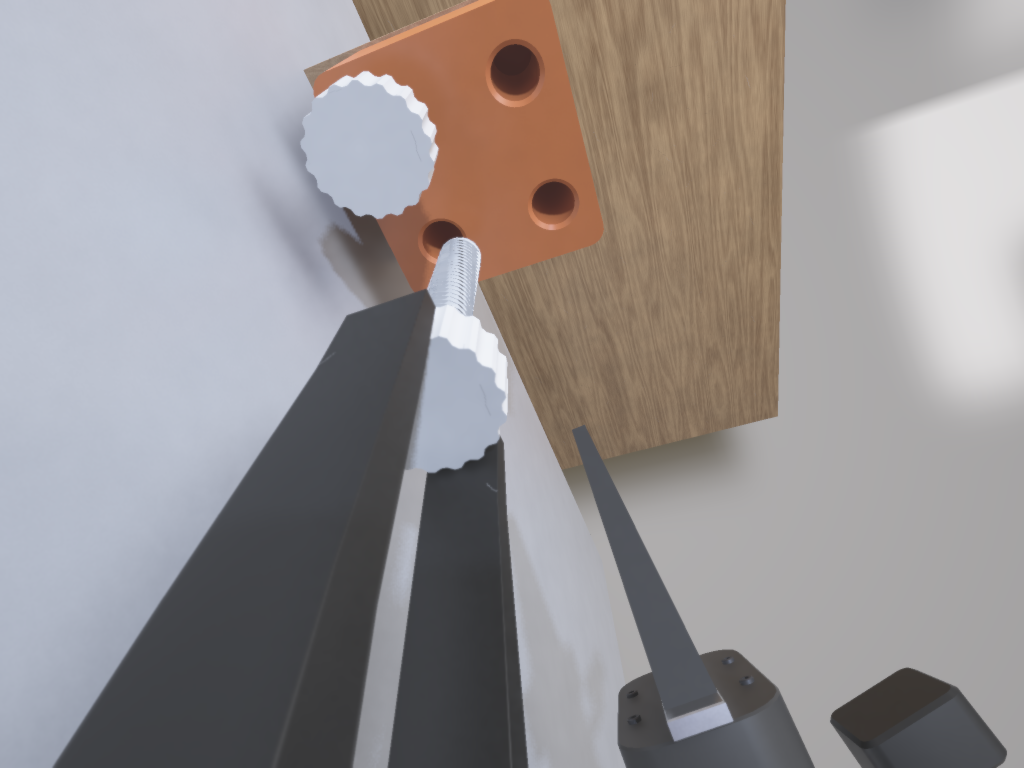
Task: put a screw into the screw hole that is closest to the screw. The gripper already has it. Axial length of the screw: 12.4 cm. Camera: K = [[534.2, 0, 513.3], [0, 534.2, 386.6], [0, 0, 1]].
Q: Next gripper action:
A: Tilt the screw's rear end 3° right and 4° farther from the camera, pivoting on its tip. Shift the screw 9.8 mm left and 3.8 mm farther from the camera. Then guide it straight in.
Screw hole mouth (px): (442, 242)
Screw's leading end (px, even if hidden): (460, 256)
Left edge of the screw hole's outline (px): (421, 238)
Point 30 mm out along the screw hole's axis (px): (437, 268)
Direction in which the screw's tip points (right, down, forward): [0.01, -0.55, 0.84]
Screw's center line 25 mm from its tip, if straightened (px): (457, 281)
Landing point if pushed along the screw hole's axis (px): (463, 239)
